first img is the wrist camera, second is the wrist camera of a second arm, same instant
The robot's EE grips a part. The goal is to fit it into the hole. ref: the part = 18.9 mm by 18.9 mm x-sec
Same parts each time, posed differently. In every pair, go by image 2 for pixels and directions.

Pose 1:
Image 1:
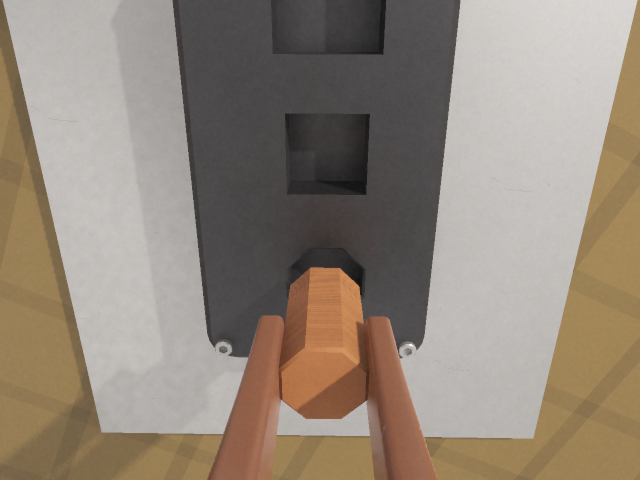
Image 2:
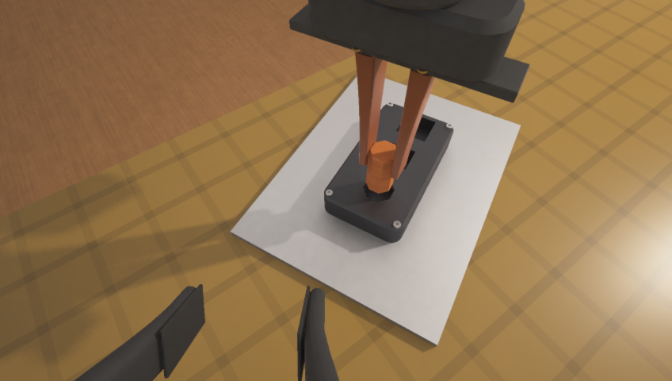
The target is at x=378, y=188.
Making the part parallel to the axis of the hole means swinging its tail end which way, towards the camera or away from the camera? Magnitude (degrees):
0°

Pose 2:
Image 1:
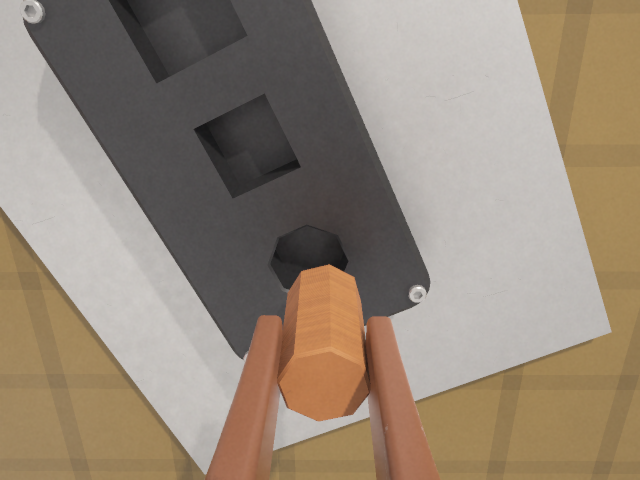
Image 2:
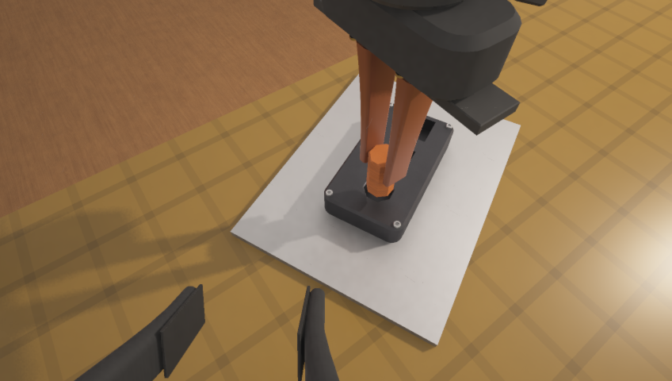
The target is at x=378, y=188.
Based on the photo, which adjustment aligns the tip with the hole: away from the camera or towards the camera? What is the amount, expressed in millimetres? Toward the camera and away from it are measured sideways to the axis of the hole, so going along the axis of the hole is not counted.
6 mm away
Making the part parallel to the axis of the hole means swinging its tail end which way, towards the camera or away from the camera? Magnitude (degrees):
1° away

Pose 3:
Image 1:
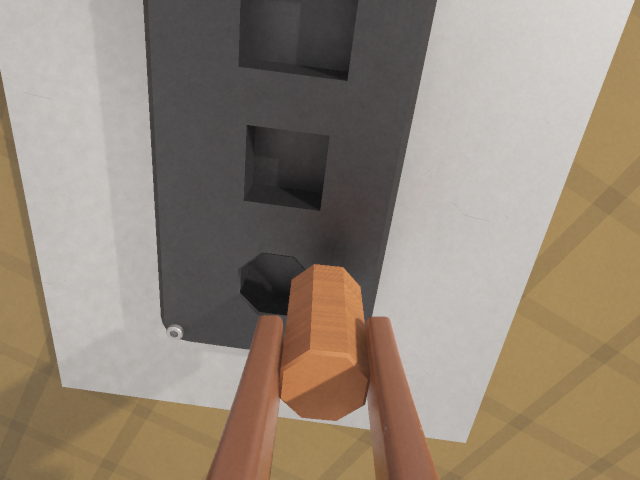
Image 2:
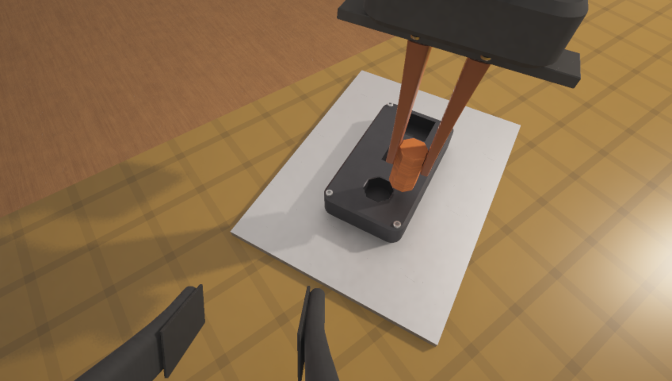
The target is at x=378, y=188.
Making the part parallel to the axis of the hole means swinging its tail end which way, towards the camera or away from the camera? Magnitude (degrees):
2° towards
